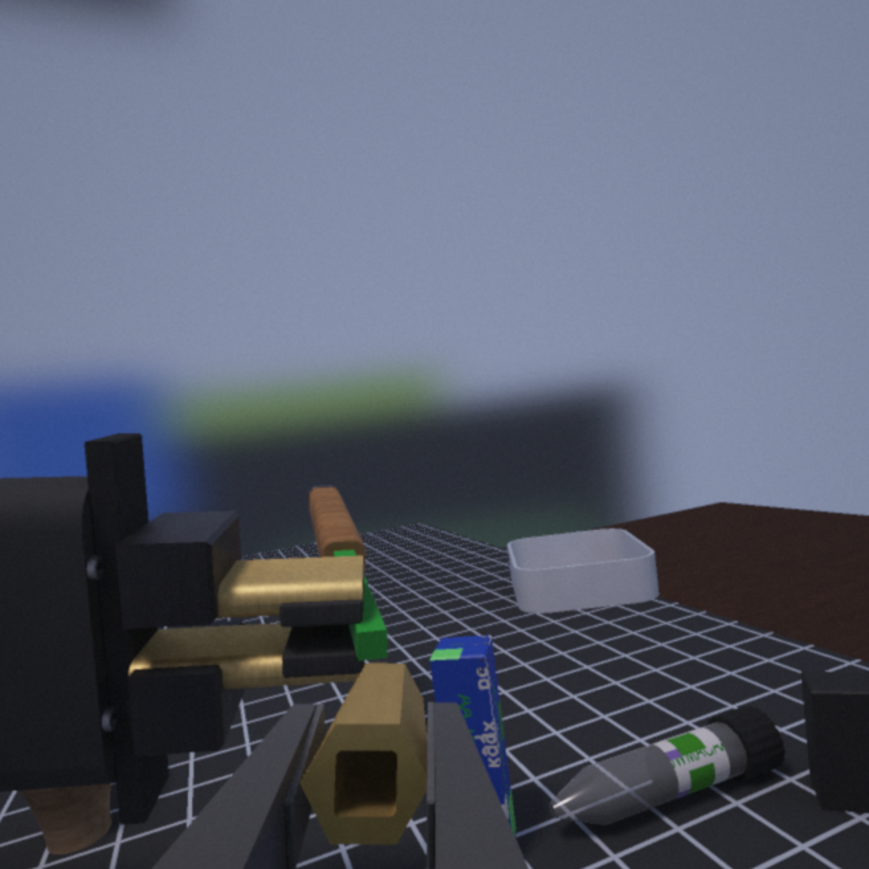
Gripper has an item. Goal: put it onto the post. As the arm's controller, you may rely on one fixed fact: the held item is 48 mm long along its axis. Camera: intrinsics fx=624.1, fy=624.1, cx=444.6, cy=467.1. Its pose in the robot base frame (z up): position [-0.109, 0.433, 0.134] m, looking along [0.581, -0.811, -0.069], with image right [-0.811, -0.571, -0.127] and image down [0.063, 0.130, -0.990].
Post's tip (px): (372, 645)
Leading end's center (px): (384, 697)
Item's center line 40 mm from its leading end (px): (370, 761)
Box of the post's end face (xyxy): [357, 629, 387, 661]
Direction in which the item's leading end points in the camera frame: [-0.05, 0.17, 0.98]
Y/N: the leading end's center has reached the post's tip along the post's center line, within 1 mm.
No
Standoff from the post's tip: 17.2 mm
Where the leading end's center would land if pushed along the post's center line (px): (371, 656)
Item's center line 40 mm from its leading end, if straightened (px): (436, 858)
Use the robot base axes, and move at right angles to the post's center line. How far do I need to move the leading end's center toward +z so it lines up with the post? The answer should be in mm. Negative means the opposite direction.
2.5
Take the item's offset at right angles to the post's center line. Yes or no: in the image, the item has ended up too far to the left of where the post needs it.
Yes
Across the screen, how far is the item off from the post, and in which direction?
1.0 mm to the left
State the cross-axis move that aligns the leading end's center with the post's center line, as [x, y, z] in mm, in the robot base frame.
[-0.6, -0.2, 2.5]
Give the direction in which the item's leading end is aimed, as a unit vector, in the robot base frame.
[0.63, -0.75, -0.23]
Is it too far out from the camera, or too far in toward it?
Too far out from the camera, 2.4 mm.
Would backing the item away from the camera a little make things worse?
Yes
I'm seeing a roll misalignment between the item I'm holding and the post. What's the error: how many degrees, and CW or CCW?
4° CW
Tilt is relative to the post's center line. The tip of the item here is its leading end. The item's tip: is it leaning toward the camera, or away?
away
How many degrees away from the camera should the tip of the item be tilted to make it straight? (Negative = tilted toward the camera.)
-21°
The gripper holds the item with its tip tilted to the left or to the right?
The tip is tilted to the right.
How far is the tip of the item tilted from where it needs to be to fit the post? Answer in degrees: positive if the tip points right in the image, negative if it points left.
+5°
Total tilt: 22 degrees
